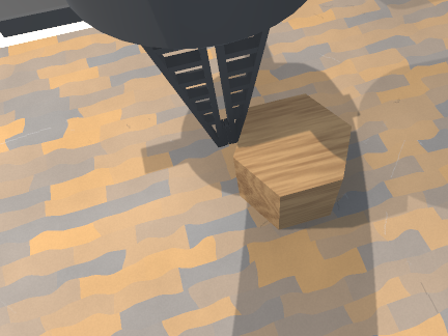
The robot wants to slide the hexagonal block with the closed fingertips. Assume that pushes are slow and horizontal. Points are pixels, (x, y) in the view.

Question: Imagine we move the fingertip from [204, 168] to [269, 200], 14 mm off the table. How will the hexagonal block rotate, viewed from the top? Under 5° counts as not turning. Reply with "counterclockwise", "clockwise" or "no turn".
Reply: counterclockwise
